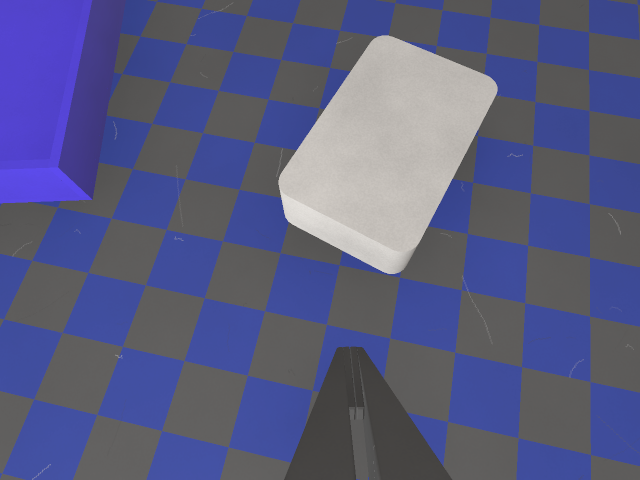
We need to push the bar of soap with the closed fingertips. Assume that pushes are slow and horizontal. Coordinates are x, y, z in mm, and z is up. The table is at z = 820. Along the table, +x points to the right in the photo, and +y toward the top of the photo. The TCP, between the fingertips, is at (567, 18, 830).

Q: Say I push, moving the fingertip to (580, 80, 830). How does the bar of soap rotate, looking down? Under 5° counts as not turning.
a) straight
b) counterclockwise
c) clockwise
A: a

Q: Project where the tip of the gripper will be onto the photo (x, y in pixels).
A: (377, 204)

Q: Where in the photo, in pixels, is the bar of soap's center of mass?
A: (388, 150)
